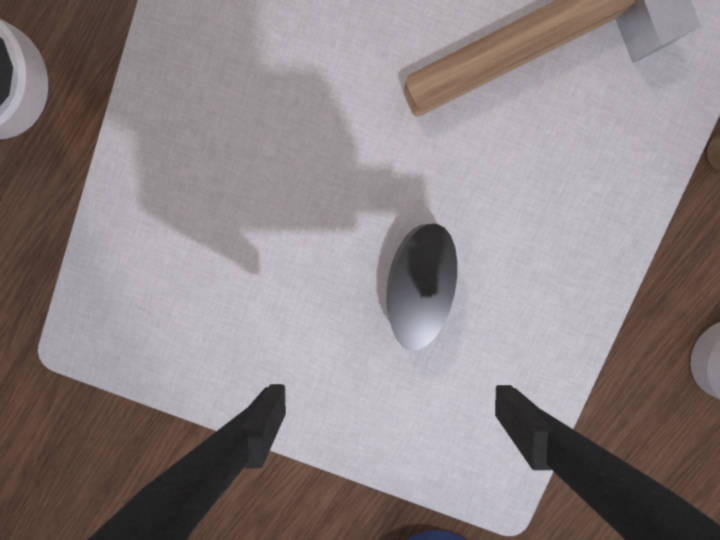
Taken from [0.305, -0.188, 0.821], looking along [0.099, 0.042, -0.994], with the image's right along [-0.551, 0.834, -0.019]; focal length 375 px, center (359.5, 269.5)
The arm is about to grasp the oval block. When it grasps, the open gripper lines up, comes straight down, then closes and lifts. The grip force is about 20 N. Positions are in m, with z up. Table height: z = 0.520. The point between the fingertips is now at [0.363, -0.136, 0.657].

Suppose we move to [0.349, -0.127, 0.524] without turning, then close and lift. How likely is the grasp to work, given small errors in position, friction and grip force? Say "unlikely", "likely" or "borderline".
borderline
